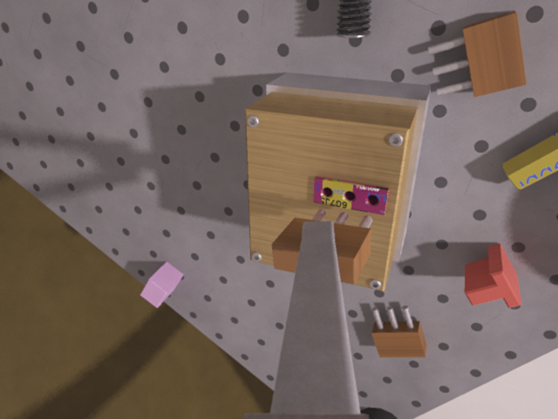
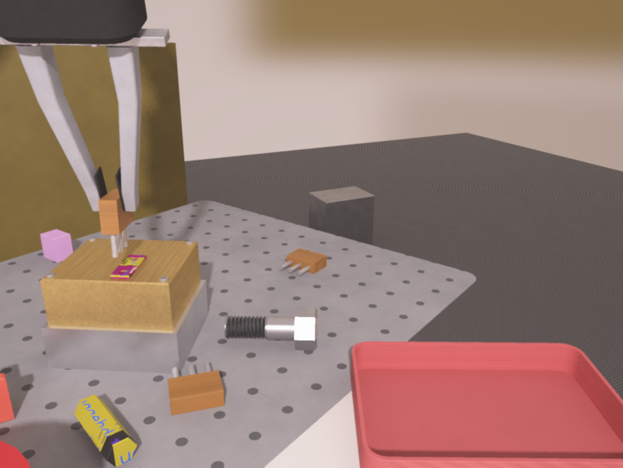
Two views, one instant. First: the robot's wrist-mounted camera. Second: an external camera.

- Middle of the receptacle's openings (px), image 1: (349, 196)
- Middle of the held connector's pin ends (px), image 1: (344, 216)
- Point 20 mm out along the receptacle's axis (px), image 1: (339, 214)
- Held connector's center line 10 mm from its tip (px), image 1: (338, 225)
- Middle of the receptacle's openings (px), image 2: (129, 264)
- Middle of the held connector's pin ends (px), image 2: (120, 251)
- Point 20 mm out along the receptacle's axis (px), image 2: (126, 240)
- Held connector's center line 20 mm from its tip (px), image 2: (117, 226)
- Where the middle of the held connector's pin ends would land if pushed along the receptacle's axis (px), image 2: (121, 264)
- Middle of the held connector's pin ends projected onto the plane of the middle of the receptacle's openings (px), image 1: (349, 206)

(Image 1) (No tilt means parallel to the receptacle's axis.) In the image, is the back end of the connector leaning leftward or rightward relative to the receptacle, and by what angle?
Leftward, 3.9°

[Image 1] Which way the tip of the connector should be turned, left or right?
It should be turned to the left.

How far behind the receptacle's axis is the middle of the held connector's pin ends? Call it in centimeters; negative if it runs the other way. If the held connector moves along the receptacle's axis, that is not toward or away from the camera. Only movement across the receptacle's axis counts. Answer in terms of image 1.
0.49

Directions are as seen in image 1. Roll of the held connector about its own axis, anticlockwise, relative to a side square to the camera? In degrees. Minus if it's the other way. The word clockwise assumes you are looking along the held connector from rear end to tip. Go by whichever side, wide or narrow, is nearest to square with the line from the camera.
30.3
